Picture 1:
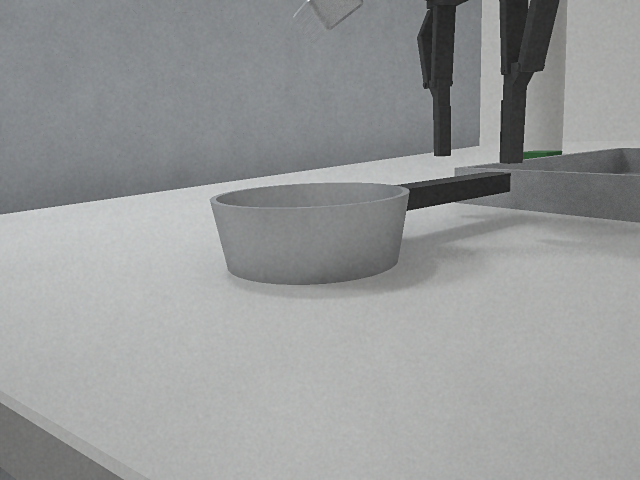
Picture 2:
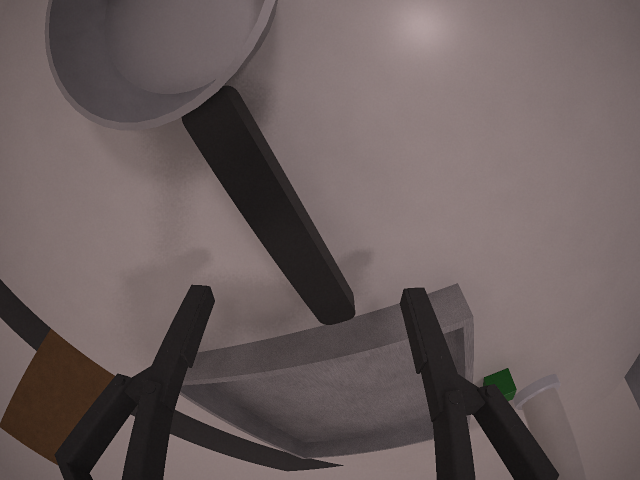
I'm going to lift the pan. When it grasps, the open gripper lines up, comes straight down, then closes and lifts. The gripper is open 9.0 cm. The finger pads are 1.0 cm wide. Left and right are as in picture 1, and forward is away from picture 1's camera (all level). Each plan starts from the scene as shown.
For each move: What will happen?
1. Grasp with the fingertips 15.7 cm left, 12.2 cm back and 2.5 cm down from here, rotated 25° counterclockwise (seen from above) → It slips out as the fingers close.
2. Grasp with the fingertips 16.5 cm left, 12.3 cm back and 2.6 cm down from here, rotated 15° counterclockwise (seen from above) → A finger catches its edge, and pushes it aside.
